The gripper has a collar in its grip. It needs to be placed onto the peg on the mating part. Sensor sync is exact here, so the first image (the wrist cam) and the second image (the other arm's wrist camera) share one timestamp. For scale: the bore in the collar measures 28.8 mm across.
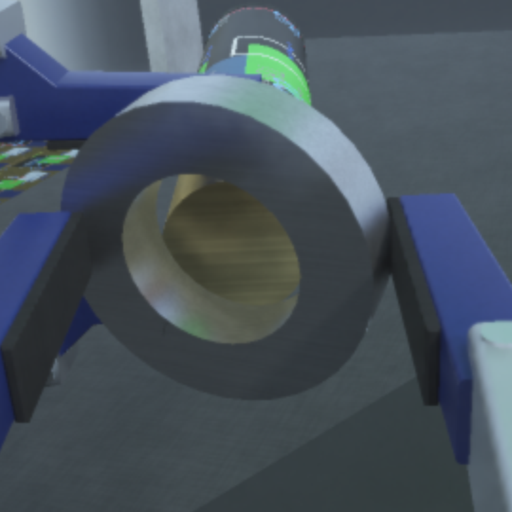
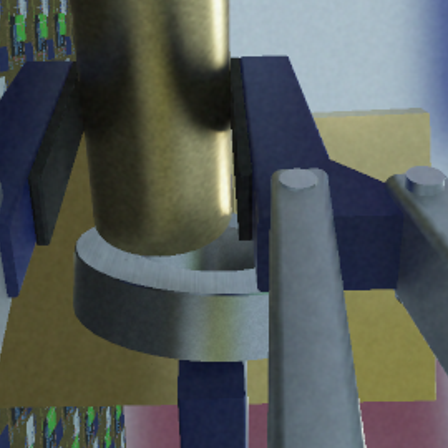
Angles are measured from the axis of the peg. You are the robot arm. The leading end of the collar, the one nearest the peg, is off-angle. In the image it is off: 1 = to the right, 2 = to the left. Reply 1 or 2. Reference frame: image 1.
1

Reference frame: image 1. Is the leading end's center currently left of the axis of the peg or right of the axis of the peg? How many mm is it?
0.0 mm

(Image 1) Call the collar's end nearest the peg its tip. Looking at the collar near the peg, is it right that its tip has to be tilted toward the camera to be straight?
No

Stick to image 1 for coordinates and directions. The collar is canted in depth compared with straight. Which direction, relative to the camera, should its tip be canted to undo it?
Away from the camera

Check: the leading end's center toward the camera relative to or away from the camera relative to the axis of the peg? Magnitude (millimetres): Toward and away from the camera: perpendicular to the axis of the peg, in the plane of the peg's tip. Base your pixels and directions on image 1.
Toward, 8.2 mm
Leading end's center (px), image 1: (237, 227)
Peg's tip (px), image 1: (235, 250)
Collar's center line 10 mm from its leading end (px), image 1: (212, 258)
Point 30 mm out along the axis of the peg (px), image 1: (226, 340)
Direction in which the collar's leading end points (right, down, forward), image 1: [0.35, -0.47, 0.81]
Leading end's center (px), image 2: (207, 245)
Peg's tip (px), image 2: (163, 212)
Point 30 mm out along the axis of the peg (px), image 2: (170, 333)
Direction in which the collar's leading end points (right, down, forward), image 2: [0.04, -0.99, -0.12]
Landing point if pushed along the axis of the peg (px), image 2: (206, 207)
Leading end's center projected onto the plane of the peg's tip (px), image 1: (240, 206)
